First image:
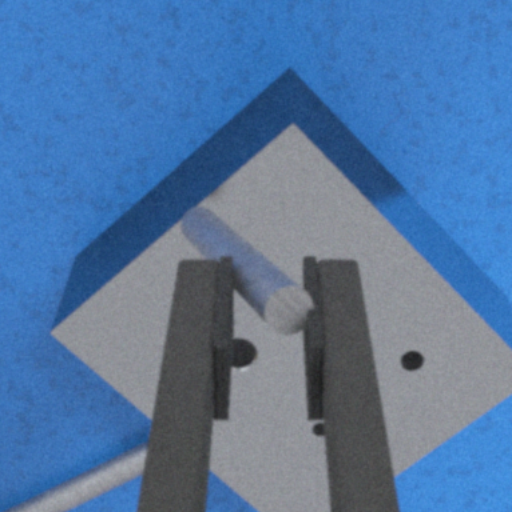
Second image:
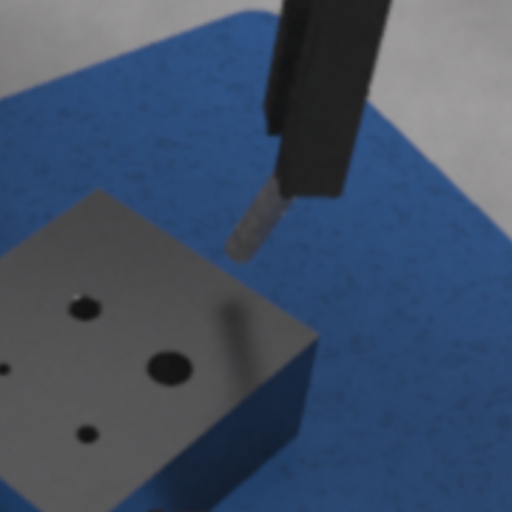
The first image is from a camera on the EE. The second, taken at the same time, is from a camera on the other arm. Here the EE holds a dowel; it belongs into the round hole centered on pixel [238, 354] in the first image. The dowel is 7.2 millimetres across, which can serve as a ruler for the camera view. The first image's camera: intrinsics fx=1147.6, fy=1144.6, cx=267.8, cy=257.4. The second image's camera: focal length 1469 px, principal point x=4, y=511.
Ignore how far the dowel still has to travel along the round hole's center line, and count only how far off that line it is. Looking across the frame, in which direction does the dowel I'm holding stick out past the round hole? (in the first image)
To the left.
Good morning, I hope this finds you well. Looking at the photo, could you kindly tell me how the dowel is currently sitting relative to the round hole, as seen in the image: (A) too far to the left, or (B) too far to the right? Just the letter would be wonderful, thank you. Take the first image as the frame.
A
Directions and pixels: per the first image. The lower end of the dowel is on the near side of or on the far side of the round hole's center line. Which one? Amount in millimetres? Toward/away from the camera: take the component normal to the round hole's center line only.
Near side, 34.8 mm
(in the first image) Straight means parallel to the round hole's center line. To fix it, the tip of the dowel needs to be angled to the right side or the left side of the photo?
It needs to be angled to the right side.
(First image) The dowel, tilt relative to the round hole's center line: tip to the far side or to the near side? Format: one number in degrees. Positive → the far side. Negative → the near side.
15
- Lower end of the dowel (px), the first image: x=199, y=224
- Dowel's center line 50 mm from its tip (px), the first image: x=267, y=289
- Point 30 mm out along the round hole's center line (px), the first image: x=234, y=437
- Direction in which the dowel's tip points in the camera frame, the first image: [-0.26, -0.22, 0.94]
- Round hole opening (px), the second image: x=85, y=307
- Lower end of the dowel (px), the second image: x=239, y=249
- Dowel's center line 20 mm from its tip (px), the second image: x=271, y=203
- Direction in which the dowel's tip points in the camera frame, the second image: [-0.20, 0.33, 0.92]
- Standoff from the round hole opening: 10.0 mm
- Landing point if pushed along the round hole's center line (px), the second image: x=235, y=280
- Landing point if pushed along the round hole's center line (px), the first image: x=201, y=203
